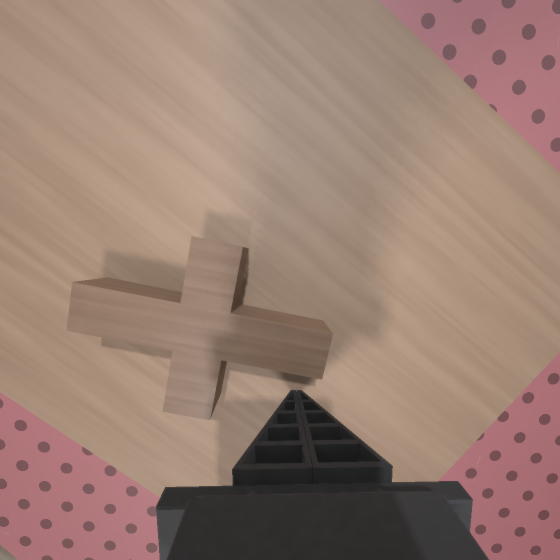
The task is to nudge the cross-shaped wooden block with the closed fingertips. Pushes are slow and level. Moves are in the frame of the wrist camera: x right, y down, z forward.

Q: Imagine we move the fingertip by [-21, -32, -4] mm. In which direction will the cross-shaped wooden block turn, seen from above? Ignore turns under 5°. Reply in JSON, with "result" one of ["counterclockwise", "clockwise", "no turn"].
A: {"result": "counterclockwise"}
